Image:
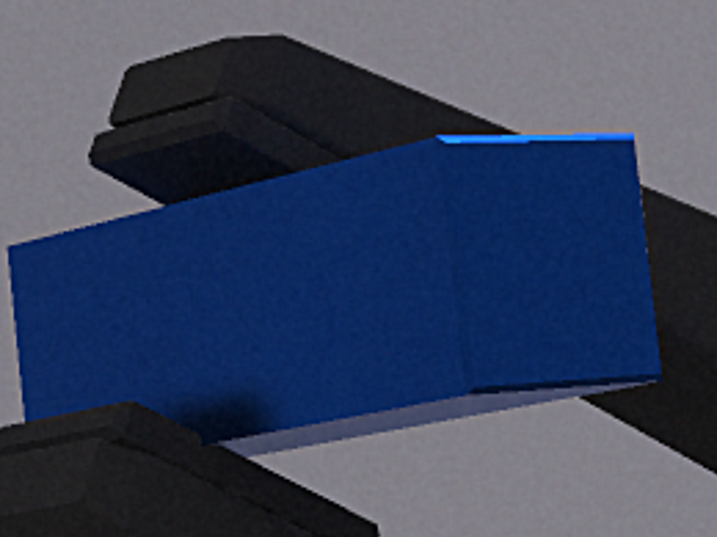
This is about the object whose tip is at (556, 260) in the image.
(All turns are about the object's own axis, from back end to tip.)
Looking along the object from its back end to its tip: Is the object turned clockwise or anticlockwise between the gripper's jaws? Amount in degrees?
Clockwise, 27°
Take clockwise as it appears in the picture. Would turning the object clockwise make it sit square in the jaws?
Yes
